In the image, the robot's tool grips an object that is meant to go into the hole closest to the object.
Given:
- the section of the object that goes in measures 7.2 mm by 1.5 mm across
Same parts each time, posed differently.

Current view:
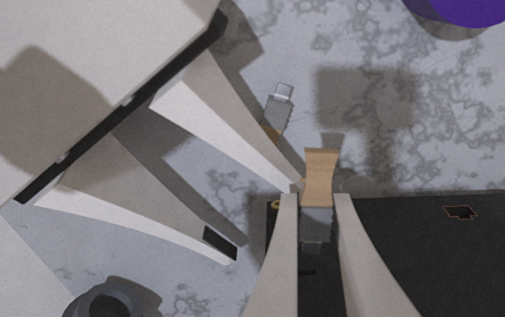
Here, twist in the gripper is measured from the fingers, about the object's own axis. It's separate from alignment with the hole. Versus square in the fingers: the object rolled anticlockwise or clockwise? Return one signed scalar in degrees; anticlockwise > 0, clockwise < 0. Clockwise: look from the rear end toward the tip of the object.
3

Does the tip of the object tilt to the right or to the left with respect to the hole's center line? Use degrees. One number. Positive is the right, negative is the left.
-4

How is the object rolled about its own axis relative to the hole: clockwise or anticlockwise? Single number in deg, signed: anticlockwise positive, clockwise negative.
-1

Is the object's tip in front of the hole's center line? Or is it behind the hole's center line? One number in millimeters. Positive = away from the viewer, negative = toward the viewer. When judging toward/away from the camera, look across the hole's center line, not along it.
0.4

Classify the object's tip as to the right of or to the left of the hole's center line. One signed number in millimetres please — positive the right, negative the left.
2.1

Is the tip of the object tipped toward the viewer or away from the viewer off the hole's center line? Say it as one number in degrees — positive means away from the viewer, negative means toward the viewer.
0
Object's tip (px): (311, 253)
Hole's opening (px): (305, 272)
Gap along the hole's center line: 8.4 mm

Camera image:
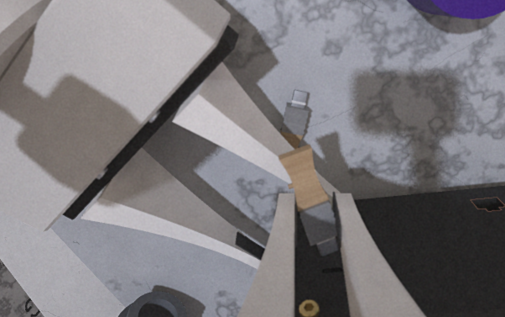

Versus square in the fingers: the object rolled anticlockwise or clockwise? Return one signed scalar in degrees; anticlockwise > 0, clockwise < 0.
8

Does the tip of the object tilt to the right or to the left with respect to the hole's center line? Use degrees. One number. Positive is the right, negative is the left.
12

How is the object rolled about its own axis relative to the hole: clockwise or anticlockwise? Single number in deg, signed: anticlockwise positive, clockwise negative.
8

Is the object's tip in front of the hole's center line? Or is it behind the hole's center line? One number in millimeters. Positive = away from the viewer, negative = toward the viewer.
-4.6
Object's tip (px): (330, 251)
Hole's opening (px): (332, 270)
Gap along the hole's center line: 12.0 mm

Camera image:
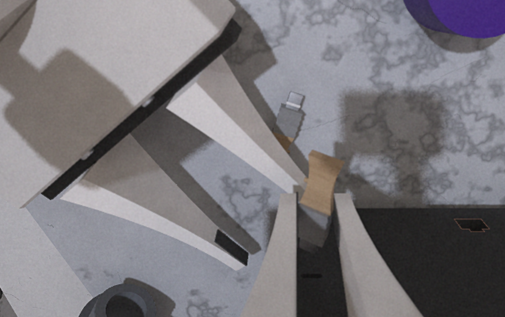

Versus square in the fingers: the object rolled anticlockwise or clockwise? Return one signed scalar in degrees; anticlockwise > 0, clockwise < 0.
-24

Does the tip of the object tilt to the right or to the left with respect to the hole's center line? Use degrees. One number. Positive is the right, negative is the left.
-8

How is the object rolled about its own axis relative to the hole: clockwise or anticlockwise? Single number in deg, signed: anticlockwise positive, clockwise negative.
-23

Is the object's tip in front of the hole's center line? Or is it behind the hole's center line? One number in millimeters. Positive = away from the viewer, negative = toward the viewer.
0.4

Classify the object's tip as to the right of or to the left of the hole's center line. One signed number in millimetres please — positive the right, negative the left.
-1.5

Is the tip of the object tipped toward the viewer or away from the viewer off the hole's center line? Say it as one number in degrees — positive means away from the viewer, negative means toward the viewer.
11
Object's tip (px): (307, 249)
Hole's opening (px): (311, 275)
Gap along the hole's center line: 10.8 mm

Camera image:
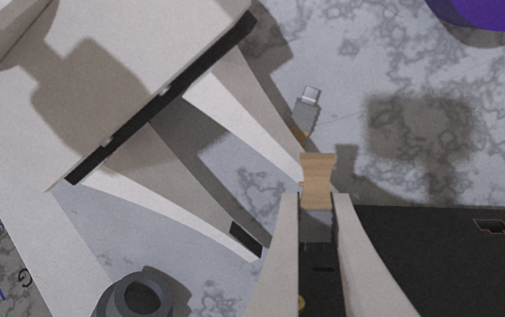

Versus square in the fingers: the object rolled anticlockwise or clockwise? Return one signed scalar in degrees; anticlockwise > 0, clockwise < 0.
0

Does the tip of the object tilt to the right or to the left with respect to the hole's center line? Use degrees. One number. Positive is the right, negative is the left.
-1

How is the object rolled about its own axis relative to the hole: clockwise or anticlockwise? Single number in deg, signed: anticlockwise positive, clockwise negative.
4

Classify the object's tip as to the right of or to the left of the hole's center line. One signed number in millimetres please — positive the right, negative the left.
-3.5

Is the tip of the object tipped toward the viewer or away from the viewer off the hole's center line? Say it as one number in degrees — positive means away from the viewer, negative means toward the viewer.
10
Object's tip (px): (314, 250)
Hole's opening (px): (323, 269)
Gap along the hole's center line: 7.8 mm

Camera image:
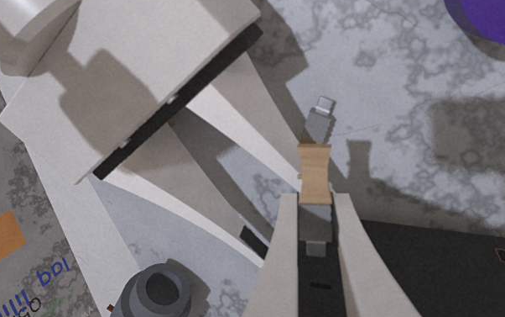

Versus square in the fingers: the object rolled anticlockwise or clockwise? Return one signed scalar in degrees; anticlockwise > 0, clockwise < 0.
-7

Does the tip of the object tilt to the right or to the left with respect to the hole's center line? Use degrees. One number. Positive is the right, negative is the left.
2

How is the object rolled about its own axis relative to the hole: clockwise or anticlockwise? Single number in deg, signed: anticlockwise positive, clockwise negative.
5

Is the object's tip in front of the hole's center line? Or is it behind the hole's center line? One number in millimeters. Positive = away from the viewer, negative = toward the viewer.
-1.0

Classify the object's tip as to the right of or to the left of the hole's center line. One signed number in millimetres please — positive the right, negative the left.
-1.6

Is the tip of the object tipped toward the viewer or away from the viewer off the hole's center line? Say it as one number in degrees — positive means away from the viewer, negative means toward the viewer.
-3
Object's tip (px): (316, 255)
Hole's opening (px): (320, 285)
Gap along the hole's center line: 13.5 mm
